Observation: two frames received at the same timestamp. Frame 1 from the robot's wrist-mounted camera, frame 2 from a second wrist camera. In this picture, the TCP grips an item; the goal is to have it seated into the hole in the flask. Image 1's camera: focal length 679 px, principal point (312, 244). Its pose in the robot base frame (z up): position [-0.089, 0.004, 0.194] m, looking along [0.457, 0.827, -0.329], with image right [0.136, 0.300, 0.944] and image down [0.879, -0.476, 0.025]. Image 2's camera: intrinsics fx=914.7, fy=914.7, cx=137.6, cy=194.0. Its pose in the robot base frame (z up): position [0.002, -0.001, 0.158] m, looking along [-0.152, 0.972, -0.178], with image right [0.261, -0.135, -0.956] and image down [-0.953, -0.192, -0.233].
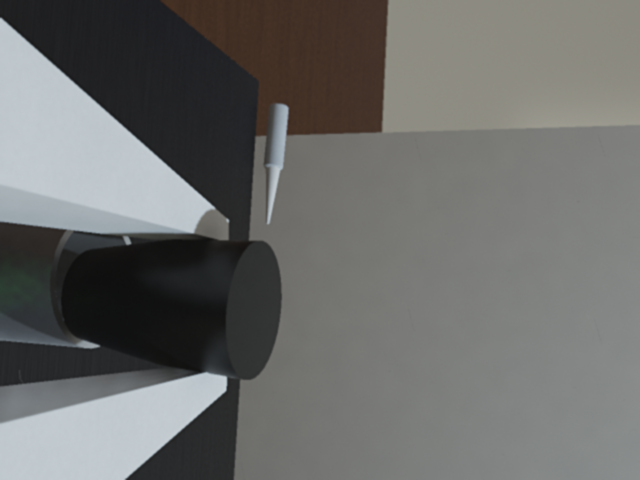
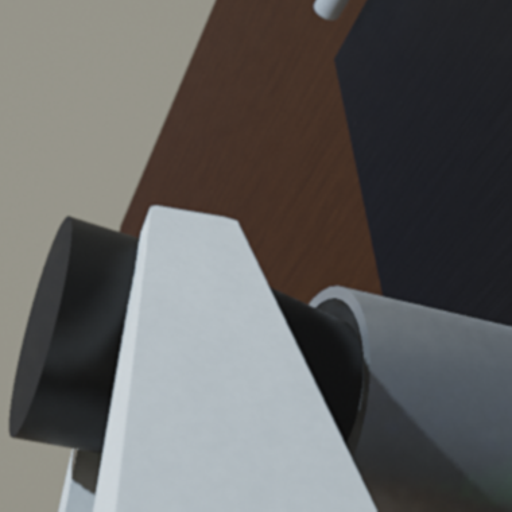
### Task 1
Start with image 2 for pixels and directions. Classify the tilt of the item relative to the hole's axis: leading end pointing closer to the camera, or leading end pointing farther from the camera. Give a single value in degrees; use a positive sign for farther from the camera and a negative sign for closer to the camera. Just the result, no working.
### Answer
1

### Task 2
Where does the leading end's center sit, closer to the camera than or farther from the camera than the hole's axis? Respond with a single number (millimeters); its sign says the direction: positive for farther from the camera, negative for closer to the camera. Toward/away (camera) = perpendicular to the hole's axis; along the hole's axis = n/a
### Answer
-3

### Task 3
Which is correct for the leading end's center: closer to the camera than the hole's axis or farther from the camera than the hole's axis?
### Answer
Closer

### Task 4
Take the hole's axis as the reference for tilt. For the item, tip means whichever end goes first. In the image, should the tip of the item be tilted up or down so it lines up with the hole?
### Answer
up

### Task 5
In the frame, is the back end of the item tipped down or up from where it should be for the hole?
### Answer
up
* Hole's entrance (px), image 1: (97, 279)
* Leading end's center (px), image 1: (91, 294)
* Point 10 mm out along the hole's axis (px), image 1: (142, 282)
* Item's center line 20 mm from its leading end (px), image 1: (188, 303)
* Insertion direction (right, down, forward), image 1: [-0.94, -0.02, 0.33]
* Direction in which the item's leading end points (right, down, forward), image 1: [-0.95, -0.06, 0.32]
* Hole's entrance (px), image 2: (316, 394)
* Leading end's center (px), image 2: (325, 394)
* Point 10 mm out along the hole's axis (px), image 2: (235, 377)
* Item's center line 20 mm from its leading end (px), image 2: (156, 352)
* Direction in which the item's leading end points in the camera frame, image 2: [0.95, 0.26, 0.19]
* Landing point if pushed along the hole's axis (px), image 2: (328, 395)
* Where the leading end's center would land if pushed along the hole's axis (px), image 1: (89, 294)

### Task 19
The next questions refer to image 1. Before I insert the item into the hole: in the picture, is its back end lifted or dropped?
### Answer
Dropped

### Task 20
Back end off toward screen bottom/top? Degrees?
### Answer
Toward screen bottom, 2°

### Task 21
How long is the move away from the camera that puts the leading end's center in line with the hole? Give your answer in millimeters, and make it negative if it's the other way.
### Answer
2
